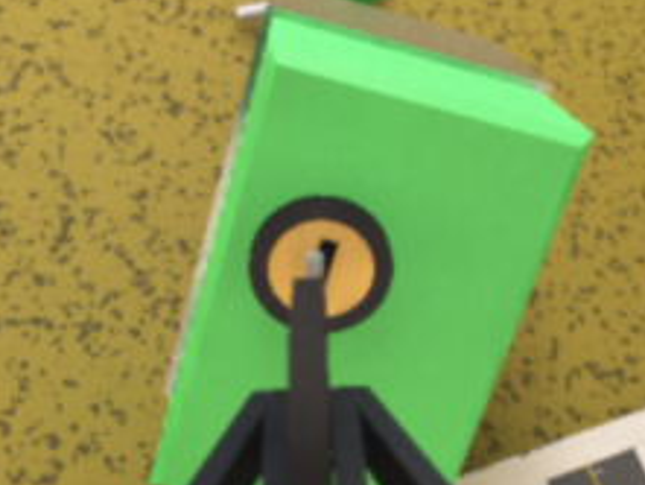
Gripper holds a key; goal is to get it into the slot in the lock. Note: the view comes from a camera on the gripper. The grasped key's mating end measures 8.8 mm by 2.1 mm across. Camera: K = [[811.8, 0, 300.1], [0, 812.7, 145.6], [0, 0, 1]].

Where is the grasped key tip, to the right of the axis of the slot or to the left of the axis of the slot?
Left
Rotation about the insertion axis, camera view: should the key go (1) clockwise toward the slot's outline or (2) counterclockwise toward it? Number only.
1
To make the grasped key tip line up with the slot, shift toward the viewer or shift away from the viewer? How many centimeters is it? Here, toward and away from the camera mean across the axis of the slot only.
Away, 0.04 cm
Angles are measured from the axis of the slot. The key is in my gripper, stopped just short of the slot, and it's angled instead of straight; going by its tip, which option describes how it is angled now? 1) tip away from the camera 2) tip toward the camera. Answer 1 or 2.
1
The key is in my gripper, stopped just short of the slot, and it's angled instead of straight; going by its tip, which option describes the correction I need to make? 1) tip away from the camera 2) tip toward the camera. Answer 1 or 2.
2
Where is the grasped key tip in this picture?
[316, 267]
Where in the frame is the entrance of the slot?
[321, 269]
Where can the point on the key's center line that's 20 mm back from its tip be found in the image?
[314, 334]
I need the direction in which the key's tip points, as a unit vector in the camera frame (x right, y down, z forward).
[0.03, -0.24, 0.97]
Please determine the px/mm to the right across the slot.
7.1
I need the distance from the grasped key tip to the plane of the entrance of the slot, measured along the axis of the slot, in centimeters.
0.02 cm
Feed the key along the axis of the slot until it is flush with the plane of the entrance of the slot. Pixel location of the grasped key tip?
[315, 267]
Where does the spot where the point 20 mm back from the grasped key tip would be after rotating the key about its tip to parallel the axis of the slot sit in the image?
[319, 342]
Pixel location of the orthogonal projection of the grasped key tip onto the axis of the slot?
[321, 270]
